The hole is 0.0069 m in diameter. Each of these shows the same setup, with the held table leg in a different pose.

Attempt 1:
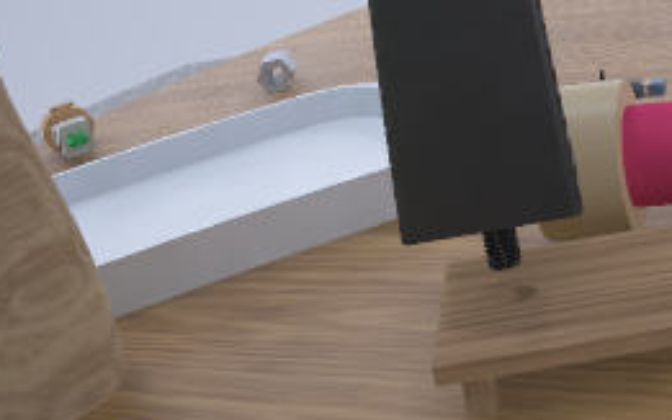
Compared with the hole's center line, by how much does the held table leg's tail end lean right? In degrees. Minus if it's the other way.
0
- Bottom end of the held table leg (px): [505, 263]
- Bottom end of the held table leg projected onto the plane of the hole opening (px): [508, 279]
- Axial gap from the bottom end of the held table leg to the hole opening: 0.0028 m

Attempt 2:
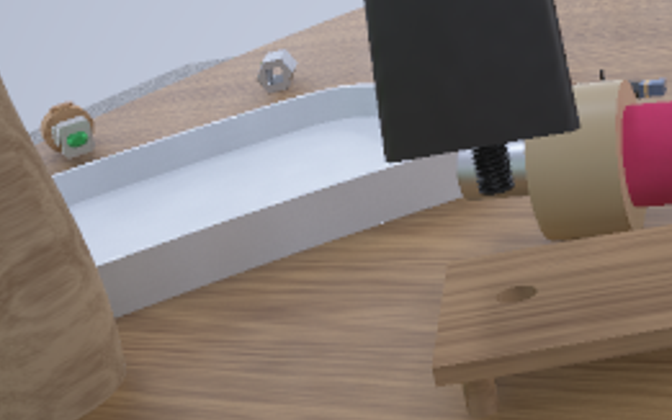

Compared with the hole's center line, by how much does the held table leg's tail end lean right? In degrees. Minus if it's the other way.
0
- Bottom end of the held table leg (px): [496, 189]
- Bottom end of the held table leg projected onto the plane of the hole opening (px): [516, 294]
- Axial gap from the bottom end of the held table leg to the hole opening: 0.0180 m

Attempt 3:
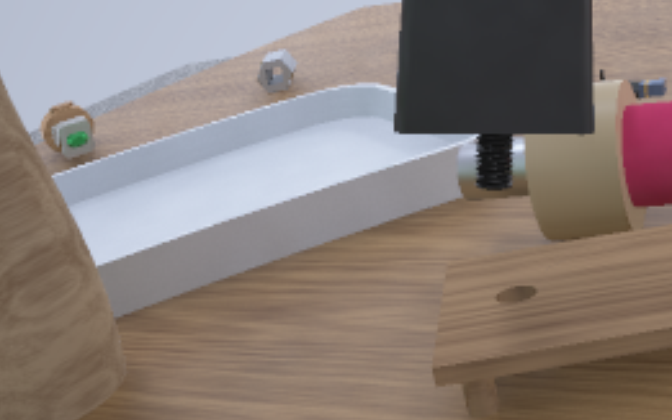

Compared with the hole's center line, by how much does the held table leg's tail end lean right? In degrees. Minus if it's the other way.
11
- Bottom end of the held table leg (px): [494, 186]
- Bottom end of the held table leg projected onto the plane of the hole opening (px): [515, 299]
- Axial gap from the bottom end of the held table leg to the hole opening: 0.0192 m
